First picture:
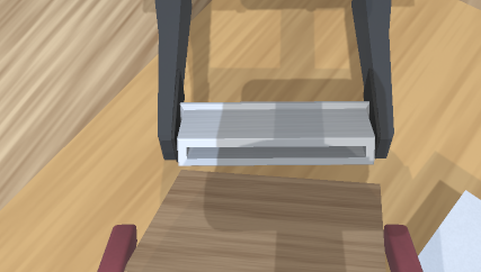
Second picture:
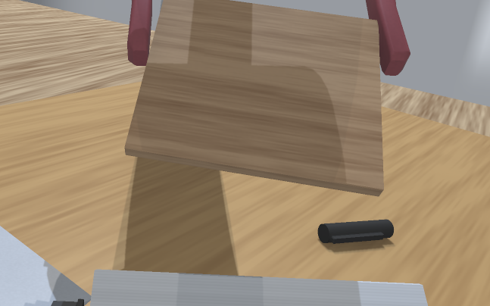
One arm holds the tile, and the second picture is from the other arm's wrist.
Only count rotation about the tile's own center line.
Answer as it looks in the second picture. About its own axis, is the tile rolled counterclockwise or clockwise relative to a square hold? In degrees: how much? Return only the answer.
0°
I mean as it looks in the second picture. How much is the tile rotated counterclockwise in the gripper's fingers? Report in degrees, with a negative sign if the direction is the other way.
0
